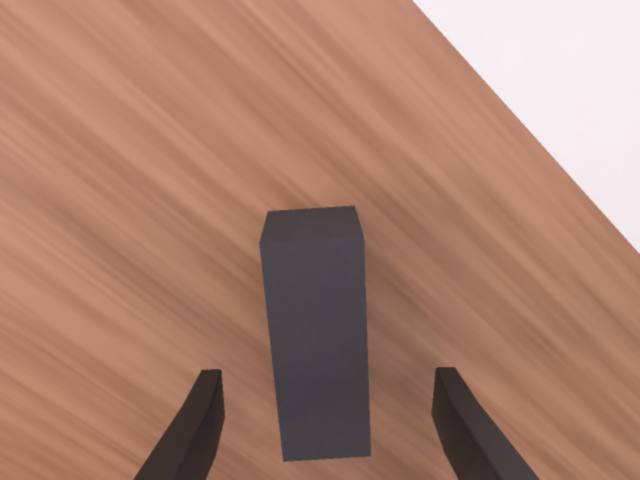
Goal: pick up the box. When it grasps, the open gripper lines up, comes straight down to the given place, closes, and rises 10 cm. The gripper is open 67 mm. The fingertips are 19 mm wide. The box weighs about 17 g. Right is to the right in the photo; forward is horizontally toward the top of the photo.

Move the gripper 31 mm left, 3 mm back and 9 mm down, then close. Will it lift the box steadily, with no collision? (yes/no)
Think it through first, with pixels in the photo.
Open fingertips: (136, 385) and (335, 383)
Their height above the table: 18 mm
Way in: a finger hits the box at (357, 381).
Answer: no
